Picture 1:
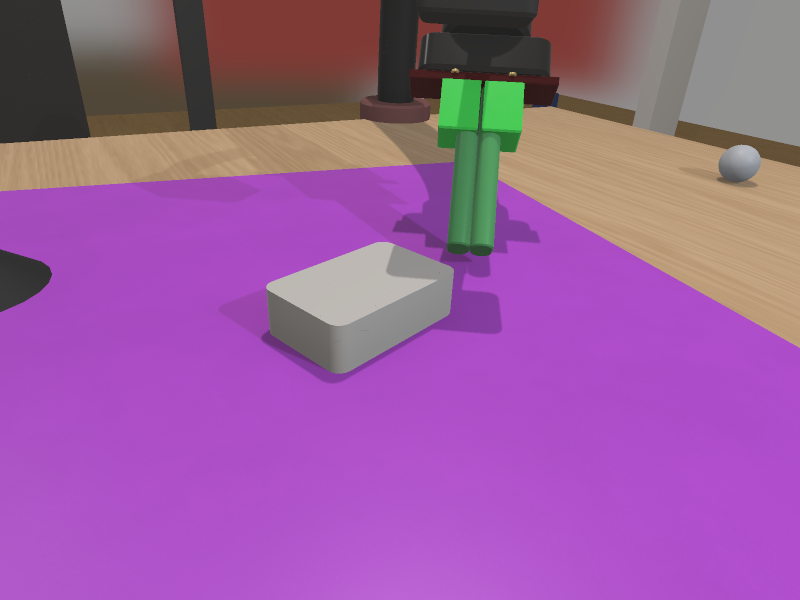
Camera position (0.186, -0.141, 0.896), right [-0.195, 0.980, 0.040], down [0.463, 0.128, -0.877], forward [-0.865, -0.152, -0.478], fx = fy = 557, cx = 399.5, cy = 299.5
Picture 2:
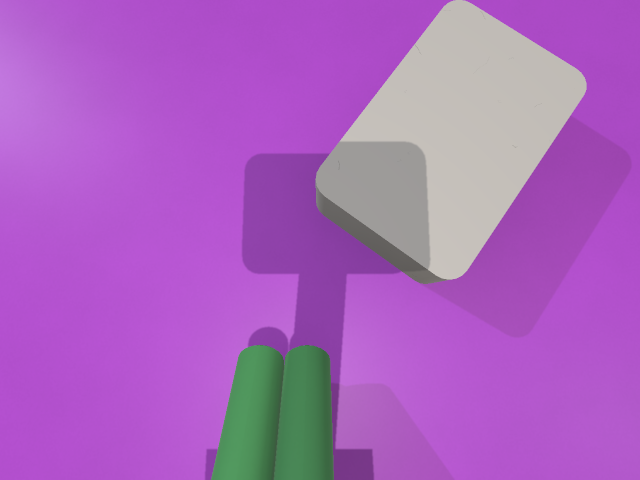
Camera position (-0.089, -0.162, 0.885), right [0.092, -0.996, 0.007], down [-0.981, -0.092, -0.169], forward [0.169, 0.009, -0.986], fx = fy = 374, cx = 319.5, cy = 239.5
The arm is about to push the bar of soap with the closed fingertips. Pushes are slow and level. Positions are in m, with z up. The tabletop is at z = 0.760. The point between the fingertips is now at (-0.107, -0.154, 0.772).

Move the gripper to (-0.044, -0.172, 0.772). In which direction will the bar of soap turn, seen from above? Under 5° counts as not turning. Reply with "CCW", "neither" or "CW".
CW
